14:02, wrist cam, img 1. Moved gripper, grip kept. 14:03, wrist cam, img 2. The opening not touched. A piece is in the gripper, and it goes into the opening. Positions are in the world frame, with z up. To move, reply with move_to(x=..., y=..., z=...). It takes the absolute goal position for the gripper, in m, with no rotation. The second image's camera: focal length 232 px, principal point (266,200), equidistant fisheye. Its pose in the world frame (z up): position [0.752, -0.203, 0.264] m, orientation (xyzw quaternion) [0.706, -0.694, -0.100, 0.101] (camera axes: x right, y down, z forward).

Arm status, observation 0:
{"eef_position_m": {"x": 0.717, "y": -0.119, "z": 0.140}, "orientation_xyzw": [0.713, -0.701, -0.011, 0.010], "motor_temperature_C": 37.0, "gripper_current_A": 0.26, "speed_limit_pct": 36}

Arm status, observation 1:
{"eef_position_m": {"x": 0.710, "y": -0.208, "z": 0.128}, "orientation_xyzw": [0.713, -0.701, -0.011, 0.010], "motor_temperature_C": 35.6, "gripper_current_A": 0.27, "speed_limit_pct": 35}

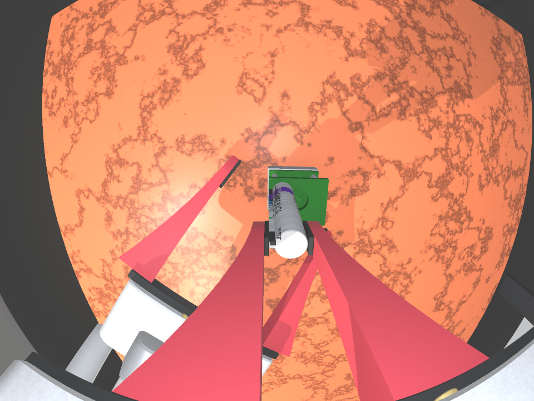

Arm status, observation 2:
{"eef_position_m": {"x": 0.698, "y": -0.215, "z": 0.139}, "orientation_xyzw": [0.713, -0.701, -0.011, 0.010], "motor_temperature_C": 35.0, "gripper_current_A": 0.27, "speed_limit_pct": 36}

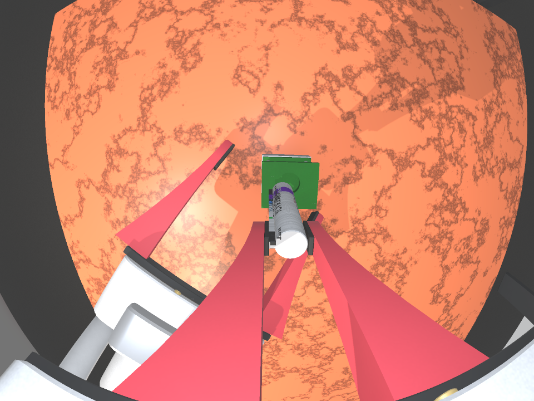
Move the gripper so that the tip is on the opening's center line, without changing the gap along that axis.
move_to(x=0.703, y=-0.222, z=0.139)
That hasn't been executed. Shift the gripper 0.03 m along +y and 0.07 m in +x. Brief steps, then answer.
Now at {"x": 0.698, "y": -0.215, "z": 0.139}
Move by {"x": 0.070, "y": 0.030, "z": 0.000}
x: 0.698 + 0.070 = 0.768
y: -0.215 + 0.030 = -0.185
z: 0.139 + 0.000 = 0.139
=> move_to(x=0.768, y=-0.185, z=0.139)
